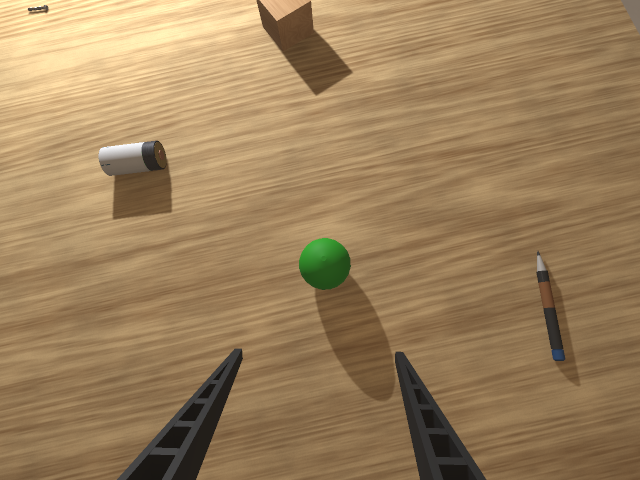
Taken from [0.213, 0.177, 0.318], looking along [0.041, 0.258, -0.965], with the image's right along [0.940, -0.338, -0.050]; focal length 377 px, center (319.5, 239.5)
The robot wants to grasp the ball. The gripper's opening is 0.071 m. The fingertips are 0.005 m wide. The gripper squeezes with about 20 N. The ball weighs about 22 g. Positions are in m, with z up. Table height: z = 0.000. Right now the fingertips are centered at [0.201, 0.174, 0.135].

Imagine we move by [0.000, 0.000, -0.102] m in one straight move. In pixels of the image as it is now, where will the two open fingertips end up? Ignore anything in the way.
[277, 348] and [374, 350]

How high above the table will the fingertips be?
0.033 m

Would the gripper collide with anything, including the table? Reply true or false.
false

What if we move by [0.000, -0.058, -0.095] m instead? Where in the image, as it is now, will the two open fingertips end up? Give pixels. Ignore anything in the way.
[302, 433] and [408, 436]

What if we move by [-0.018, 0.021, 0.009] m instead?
[186, 323] and [341, 325]

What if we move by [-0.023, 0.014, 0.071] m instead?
[94, 342] and [335, 347]

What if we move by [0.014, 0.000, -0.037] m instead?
[281, 343] and [408, 345]

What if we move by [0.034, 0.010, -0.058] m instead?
[311, 316] and [426, 317]

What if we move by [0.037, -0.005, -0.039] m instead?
[323, 336] and [449, 338]

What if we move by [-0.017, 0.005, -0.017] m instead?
[217, 354] and [355, 356]

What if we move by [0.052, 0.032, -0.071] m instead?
[326, 276] and [432, 277]
